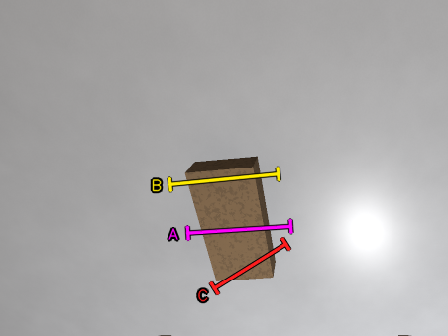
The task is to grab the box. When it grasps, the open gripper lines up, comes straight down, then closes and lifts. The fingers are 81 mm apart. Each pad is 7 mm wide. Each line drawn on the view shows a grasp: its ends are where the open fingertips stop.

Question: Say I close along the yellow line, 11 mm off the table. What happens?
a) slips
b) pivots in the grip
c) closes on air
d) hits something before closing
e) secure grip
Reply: e
